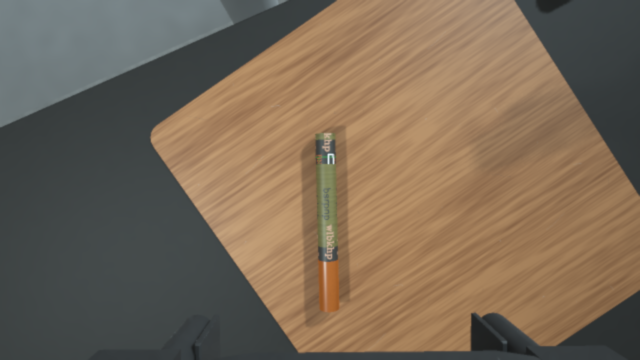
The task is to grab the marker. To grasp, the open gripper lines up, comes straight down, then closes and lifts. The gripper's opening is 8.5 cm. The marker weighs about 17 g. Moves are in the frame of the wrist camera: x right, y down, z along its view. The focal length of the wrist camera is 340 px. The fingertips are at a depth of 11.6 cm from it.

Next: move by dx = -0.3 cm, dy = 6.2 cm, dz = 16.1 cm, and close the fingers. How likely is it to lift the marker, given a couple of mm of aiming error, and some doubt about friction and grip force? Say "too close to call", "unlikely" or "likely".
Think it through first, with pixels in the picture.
Open fingertips: (274, 324) and (378, 323)
Their height above the table: 0.6 cm
Way in: clear.
Between the pads: nothing. They close 0.3 cm to the side of it.
Answer: unlikely

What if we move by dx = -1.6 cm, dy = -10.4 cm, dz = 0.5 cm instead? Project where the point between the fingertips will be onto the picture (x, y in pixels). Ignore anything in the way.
(299, 43)

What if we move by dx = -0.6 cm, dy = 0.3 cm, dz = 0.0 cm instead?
(328, 351)
